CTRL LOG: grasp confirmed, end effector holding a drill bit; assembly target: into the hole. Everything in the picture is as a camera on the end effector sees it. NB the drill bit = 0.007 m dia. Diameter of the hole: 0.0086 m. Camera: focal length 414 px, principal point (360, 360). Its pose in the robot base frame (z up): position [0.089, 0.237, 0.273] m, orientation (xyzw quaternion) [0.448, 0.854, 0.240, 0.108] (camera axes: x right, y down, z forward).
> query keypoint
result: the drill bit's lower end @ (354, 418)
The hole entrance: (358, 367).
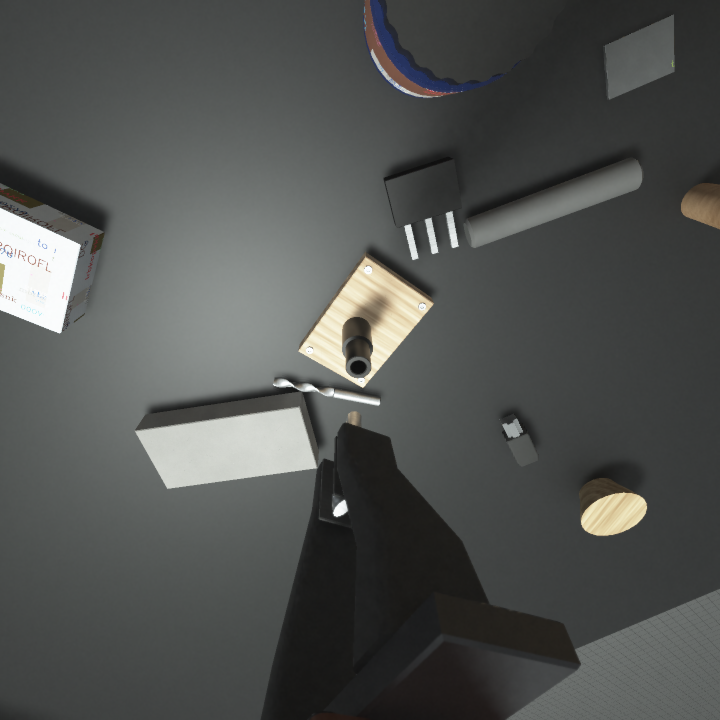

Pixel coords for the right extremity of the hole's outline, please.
(366, 367)

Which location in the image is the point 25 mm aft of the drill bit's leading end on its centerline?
(352, 437)

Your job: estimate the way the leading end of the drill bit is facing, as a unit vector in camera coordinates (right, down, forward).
[0.03, -0.18, 0.98]

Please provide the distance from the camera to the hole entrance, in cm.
22.5 cm

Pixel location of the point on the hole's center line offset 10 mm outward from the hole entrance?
(359, 377)

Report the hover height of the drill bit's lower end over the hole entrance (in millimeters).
42.1 mm

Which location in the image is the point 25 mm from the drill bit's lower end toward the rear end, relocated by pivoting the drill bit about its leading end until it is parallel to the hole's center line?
(355, 456)

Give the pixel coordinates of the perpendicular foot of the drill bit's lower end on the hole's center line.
(361, 416)

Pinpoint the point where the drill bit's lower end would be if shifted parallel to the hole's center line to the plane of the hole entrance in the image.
(353, 369)

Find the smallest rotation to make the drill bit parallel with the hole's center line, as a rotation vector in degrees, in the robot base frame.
[-14, 15, 0]

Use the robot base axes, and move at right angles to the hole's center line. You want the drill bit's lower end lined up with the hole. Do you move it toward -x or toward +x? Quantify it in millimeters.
-x, 2.7 mm

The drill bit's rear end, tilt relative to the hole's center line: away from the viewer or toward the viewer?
Toward

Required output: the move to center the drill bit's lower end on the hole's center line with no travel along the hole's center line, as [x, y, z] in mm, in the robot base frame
[-2.7, 1.8, 0.0]

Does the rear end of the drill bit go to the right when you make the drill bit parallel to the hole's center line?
Yes

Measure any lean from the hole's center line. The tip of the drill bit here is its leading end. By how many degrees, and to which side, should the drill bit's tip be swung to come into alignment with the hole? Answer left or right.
2.6 degrees, left

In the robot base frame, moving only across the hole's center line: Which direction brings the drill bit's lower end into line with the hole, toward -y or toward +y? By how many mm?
+y, 1.8 mm

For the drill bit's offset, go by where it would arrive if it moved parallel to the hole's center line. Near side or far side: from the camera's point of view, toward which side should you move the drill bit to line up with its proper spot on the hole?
Near side

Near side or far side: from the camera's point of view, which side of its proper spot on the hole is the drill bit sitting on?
Far side
